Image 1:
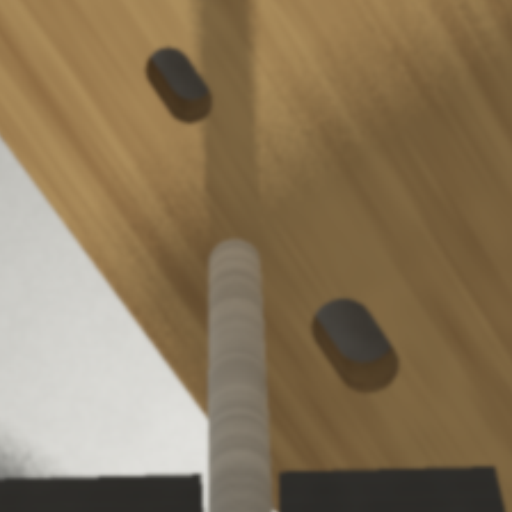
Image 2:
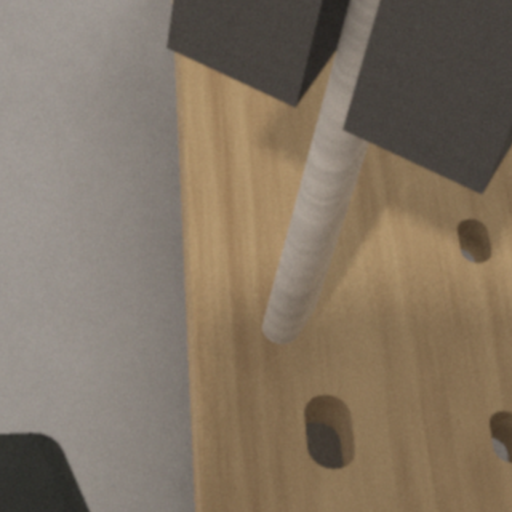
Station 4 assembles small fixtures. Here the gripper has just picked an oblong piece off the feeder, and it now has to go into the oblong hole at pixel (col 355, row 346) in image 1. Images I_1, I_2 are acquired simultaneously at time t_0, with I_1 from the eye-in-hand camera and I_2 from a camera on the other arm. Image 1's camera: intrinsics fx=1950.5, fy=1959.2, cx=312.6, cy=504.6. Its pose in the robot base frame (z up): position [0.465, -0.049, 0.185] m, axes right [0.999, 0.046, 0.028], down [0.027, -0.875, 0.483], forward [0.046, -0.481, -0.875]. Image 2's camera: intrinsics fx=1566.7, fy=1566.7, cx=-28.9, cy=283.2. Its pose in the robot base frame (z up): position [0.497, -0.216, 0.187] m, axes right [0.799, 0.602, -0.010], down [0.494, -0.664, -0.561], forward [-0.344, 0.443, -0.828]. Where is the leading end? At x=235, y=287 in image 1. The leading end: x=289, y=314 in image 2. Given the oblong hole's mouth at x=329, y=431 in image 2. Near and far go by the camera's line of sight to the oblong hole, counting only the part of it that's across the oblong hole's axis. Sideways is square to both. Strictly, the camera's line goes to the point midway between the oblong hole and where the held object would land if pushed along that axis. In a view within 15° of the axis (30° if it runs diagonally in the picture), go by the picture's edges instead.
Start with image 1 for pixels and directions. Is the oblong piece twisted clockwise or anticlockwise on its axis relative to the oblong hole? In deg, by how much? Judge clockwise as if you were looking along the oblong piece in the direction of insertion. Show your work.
Across its leading end, its midline runs from x=209, y=287 to x=261, y=286
Matched to the oblong hole, that would run from x=214, y=299 to x=257, y=274
So it's rolled about 31° clockwise
Final answer: Clockwise, 31 deg
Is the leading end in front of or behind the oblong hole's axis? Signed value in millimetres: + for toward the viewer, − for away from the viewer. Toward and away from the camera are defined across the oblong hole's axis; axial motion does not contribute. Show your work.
Image 1: leading end at x=235, y=287, oblong hole at x=355, y=346
Image 2: leading end at x=289, y=314, oblong hole at x=329, y=431
Let g be the gap along the axis, d the offset away from image 1's camera, and s the offset to the right in image 1
s ≈ -10.2 mm
In image 1 it looks -6.1 mm out along the axis: 0.41 g + 0.91 d + 0.06 s = -6.1
In image 2 it looks 11.4 mm out along the axis: 0.52 g - 0.85 d - 0.11 s = 11.4
Solving: g = 5.7 mm, d = -8.6 mm
Final answer: 8.6
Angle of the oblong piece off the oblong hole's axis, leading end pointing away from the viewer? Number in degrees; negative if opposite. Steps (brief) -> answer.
If it were straight, the oblong piece would be seen about 23° from end-on
It's seen about 25° from end-on
Its back end leans 25 - 23 = 2° away from the viewer, so its leading end points toward the viewer
Final answer: -2
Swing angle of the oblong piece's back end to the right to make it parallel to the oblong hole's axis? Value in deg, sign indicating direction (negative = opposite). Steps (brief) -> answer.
Leading end at x=235, y=287
30 mm back along its center line: x=239, y=467
If it were straight, that would be at x=232, y=449
The difference has a component of 5.9 px to the right
At about 13.94 px/mm, that's 5.9 / 13.94 = 0.4 mm
Its back end leans asin(0.4 / 30) = 1° that way, so its leading end points to the left
Final answer: -1
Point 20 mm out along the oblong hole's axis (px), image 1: x=367, y=449
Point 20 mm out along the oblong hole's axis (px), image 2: x=363, y=340
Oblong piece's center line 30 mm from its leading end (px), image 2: x=333, y=167
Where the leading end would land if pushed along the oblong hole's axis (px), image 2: x=282, y=339
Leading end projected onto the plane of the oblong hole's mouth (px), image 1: x=236, y=262
